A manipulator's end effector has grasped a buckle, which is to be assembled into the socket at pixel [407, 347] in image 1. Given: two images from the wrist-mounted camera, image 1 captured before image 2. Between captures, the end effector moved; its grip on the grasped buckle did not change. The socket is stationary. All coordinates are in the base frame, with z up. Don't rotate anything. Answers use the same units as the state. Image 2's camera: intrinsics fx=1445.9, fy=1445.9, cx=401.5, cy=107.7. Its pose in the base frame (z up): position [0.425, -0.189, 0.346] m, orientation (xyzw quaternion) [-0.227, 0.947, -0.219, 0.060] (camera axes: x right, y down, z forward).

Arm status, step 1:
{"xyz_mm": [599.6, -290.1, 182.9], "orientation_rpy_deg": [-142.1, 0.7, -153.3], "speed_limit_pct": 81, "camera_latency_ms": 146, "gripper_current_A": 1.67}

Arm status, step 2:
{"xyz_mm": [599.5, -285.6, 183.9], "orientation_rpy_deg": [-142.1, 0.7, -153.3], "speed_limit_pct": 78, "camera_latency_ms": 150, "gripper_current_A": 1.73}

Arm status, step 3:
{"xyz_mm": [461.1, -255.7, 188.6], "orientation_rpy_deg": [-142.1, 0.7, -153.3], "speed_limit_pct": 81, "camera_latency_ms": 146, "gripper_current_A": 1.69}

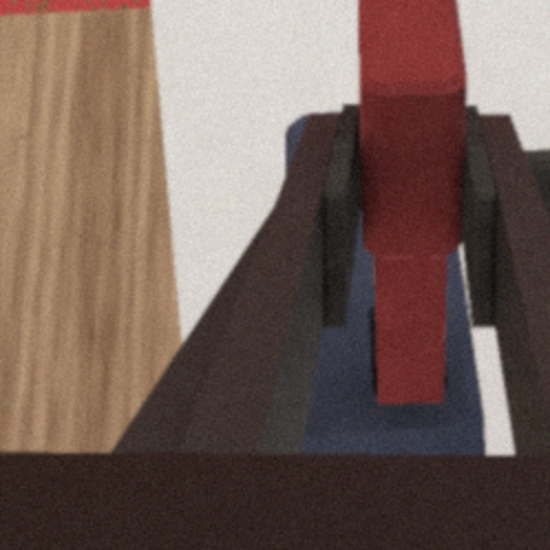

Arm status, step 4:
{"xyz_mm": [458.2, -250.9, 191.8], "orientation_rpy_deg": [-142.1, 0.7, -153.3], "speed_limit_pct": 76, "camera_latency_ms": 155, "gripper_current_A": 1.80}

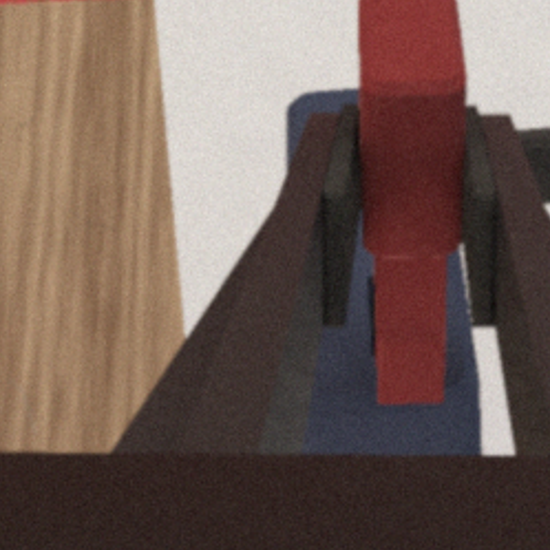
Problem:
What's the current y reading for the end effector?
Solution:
-250.9 mm
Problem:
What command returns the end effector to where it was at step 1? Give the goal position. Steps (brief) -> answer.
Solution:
Now at [458.2, -250.9, 191.8]
Move by [141.4, -39.2, -8.9]
x: 458.2 + 141.4 = 599.6
y: -250.9 - 39.2 = -290.1
z: 191.8 - 8.9 = 182.9
=> [599.6, -290.1, 182.9]
